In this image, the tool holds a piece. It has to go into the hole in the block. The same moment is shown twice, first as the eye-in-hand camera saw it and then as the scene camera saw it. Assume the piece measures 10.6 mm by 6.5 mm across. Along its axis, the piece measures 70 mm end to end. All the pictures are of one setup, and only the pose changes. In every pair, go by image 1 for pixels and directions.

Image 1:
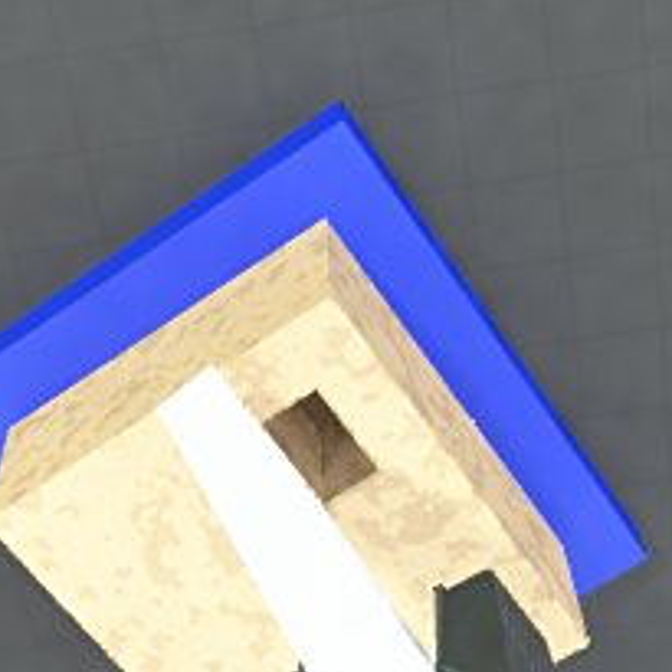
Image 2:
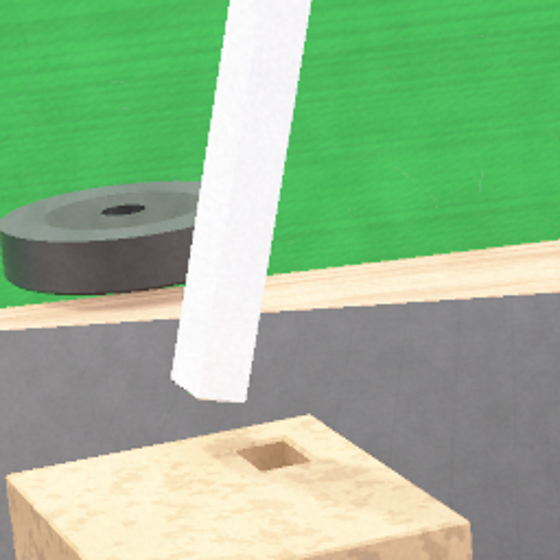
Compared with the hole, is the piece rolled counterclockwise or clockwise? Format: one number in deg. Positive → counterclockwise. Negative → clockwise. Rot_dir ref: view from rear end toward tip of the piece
0
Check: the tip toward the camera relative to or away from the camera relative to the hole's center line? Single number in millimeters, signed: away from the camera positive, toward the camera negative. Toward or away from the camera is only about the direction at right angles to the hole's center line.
-5.6
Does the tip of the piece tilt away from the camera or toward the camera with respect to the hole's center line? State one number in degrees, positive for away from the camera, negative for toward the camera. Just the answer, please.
9
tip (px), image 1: (219, 428)
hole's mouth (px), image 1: (320, 450)

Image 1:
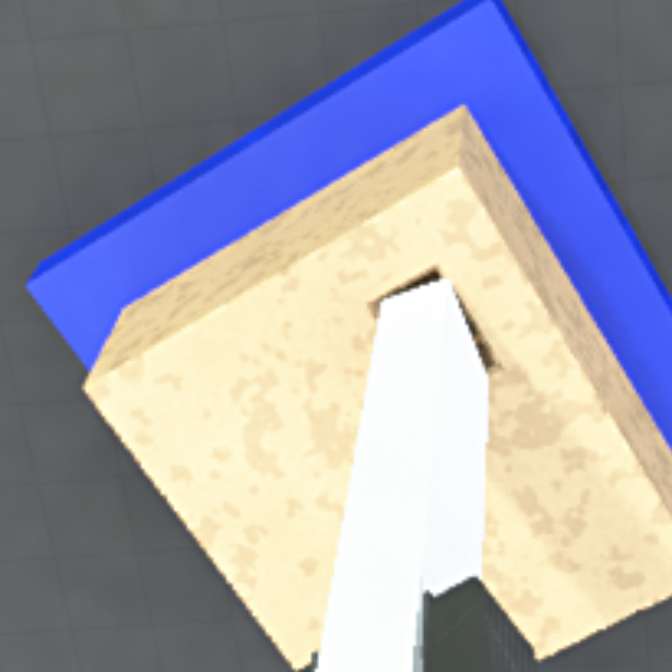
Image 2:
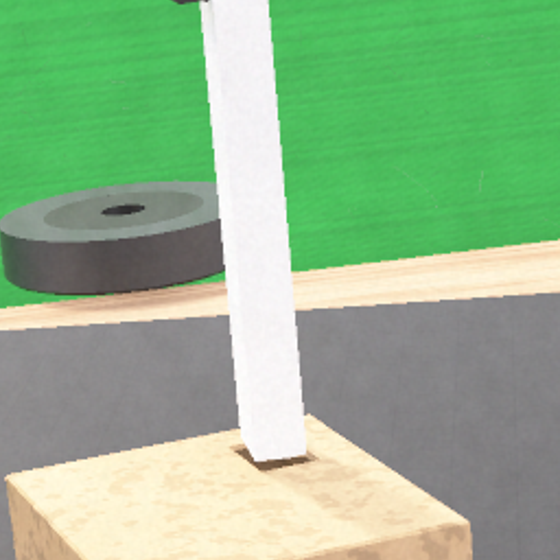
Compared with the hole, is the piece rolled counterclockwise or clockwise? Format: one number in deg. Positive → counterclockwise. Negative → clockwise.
-11
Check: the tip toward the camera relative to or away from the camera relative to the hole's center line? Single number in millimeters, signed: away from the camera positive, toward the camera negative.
0.0
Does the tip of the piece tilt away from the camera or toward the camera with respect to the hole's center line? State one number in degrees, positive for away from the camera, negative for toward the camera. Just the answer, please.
0
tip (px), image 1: (435, 339)
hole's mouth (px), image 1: (435, 336)

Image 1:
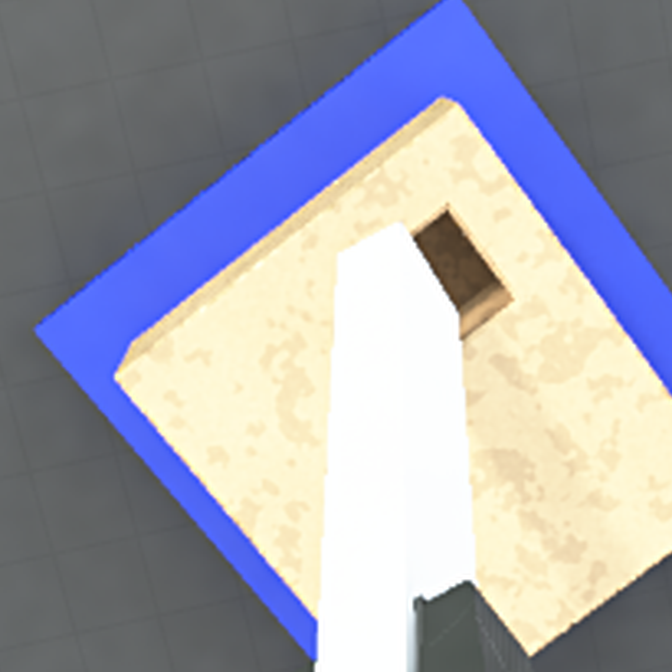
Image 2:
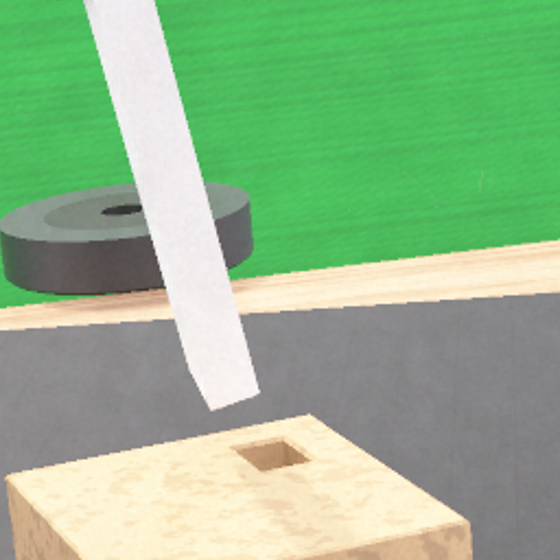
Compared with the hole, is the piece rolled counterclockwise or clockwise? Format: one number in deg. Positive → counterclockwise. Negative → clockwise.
-7
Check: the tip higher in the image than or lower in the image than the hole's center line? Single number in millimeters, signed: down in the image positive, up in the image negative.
-0.6
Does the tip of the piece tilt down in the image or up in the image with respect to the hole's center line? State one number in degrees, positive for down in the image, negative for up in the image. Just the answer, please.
-18
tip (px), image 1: (398, 283)
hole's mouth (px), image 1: (454, 277)

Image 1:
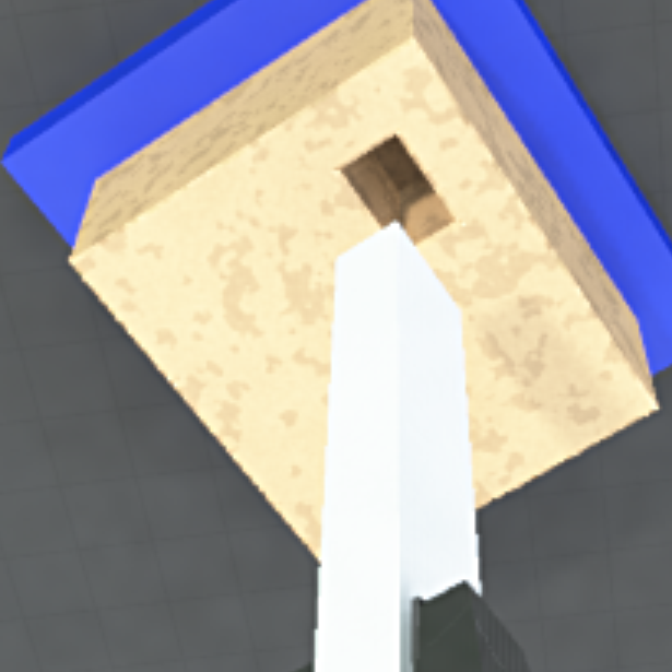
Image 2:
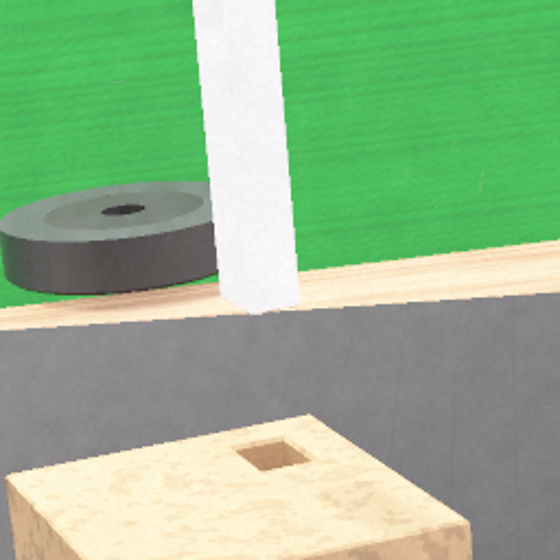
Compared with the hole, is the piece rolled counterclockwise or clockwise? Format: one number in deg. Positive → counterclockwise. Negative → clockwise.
0
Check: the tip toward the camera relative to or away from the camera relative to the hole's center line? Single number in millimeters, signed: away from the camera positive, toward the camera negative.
0.0
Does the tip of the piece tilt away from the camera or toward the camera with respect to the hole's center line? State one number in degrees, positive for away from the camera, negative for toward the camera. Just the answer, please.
0
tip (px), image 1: (399, 283)
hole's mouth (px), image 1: (398, 197)
